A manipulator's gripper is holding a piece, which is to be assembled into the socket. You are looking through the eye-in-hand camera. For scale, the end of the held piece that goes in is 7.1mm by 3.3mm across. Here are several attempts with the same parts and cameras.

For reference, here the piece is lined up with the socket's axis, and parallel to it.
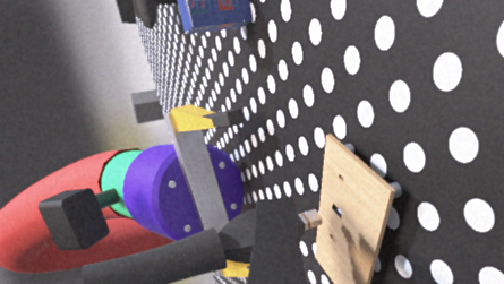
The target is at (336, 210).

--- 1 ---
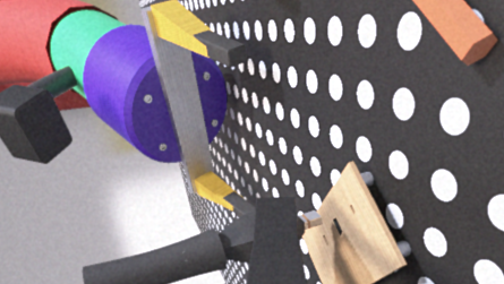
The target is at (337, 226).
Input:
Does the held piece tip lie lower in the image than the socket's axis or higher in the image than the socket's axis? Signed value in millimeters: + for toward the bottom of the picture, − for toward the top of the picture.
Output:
-5.9
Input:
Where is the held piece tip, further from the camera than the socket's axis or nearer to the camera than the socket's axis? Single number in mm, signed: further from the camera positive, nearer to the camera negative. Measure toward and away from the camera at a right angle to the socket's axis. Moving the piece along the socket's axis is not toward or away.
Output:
1.2
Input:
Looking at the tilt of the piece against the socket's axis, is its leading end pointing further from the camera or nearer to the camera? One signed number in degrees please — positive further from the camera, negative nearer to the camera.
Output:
0
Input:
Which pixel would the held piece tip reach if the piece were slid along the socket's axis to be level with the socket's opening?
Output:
(332, 212)

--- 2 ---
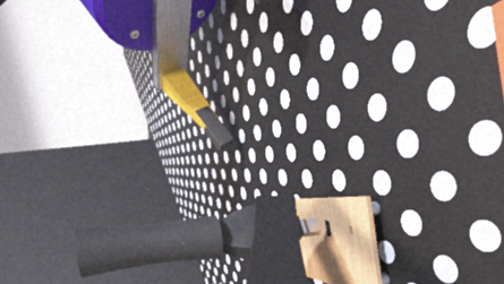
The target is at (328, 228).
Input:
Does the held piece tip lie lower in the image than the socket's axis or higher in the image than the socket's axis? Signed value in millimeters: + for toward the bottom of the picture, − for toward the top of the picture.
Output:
-2.1
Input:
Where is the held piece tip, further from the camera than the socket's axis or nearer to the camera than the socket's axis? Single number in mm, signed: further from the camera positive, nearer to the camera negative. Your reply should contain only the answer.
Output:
-5.0
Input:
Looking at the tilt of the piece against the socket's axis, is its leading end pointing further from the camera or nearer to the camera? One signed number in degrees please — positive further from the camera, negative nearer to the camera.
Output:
-2
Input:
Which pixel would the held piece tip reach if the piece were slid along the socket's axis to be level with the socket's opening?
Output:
(333, 221)

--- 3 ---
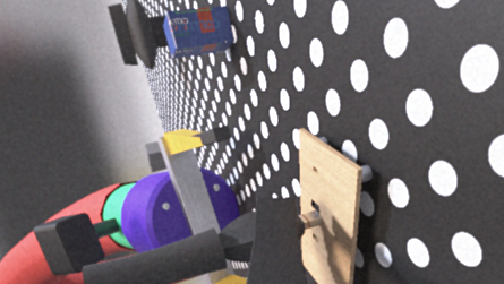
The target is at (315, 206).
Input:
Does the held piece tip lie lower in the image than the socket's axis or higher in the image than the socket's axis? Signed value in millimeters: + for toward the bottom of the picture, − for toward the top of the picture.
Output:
4.4
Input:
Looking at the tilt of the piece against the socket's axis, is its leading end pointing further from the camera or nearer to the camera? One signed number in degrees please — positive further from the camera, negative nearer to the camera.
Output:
0
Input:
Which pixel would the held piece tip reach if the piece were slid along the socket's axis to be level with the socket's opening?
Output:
(318, 216)
